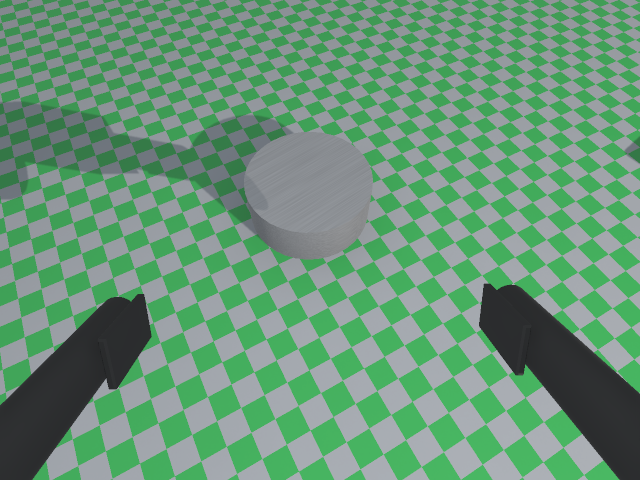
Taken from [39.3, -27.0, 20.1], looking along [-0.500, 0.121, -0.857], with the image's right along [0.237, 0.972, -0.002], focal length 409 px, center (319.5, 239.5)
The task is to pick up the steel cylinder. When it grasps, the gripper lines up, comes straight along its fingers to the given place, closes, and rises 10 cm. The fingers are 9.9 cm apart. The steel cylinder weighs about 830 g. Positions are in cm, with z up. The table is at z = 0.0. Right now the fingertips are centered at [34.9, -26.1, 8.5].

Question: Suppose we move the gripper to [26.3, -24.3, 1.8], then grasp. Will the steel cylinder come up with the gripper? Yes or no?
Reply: Yes

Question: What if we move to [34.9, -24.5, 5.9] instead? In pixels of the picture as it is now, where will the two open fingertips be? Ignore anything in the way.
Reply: [220, 331] and [497, 322]

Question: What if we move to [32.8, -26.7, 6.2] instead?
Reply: [152, 287] and [420, 279]
